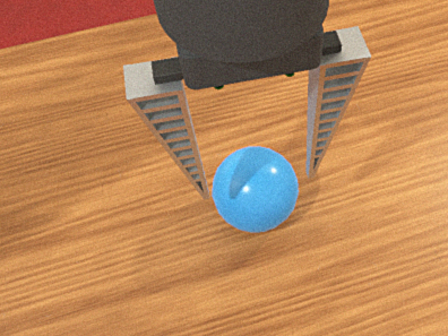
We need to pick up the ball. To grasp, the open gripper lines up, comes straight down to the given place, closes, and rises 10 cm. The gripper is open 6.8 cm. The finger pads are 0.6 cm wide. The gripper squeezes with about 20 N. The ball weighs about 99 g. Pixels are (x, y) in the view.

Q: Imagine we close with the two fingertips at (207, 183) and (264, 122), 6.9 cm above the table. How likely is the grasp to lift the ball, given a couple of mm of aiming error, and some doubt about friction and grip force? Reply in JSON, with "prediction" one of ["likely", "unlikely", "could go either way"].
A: {"prediction": "unlikely"}
